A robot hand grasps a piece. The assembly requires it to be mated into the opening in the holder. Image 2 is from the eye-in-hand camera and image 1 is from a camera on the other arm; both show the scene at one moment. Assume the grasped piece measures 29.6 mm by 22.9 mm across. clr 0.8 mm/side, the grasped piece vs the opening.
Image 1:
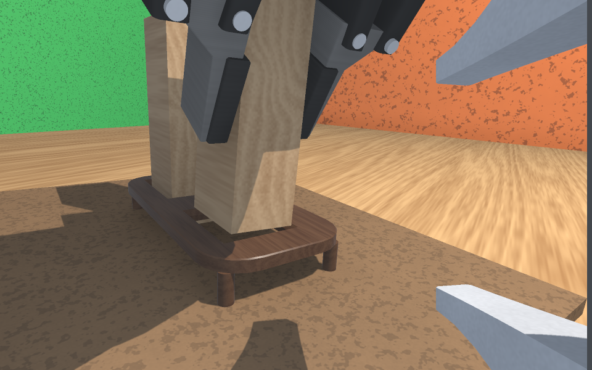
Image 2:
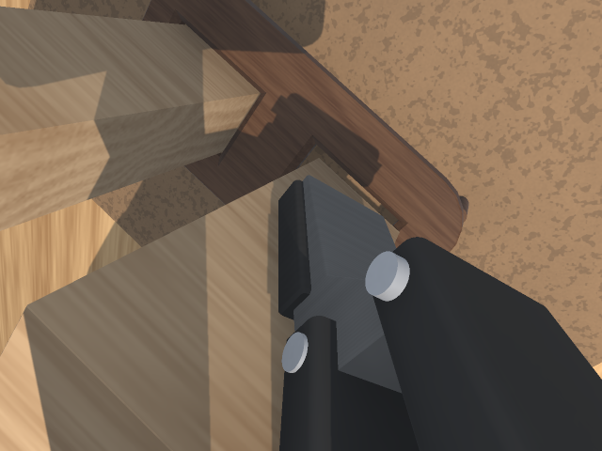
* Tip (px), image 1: (240, 216)
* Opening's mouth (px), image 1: (237, 218)
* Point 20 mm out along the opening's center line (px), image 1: (238, 164)
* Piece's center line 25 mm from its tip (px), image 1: (246, 146)
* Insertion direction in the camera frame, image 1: [-0.05, 0.97, 0.25]
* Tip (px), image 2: (332, 223)
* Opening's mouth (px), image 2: (327, 213)
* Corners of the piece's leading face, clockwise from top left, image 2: (319, 157), (399, 232), (345, 283), (271, 214)
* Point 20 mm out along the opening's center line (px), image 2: (301, 238)
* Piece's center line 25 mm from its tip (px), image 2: (302, 254)
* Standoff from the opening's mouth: 1.8 mm
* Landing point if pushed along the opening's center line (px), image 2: (334, 221)
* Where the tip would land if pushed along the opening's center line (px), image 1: (240, 221)

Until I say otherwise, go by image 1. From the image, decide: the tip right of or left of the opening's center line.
Right

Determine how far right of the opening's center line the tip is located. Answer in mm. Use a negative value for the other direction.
1.1

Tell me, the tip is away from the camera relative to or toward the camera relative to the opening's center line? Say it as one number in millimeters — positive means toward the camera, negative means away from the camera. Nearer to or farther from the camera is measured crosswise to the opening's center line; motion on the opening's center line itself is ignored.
2.7

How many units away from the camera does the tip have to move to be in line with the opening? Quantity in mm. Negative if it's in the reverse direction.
2.7

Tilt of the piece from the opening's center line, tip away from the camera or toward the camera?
Toward

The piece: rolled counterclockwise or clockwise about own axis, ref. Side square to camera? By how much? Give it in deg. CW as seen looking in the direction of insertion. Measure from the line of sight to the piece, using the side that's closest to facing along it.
29.9° counterclockwise
